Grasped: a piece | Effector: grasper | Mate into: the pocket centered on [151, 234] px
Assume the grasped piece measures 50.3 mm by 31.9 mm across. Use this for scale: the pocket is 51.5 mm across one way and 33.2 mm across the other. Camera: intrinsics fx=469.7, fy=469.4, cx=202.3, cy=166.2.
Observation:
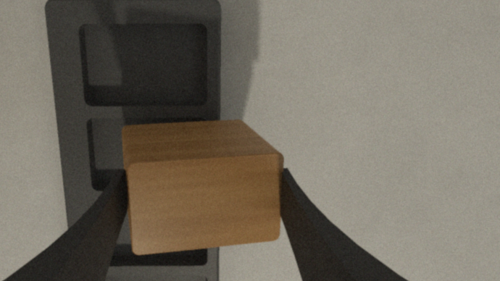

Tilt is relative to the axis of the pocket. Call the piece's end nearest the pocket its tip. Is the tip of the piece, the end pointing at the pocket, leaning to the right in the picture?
No
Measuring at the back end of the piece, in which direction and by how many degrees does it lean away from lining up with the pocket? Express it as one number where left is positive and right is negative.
-11°
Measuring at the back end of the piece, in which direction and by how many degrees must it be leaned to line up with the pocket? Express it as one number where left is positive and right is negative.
+11°
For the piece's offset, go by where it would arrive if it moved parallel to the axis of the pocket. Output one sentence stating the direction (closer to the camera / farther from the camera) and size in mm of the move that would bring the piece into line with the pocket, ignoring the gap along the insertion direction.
Move it 42 mm farther from the camera.
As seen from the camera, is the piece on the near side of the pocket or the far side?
near
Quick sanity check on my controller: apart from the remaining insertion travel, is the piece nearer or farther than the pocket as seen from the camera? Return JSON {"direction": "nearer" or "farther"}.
{"direction": "nearer"}
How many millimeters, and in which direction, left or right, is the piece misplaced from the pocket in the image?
9 mm, right
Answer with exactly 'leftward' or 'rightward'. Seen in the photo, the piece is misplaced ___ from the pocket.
rightward
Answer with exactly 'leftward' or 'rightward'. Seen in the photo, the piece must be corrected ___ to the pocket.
leftward
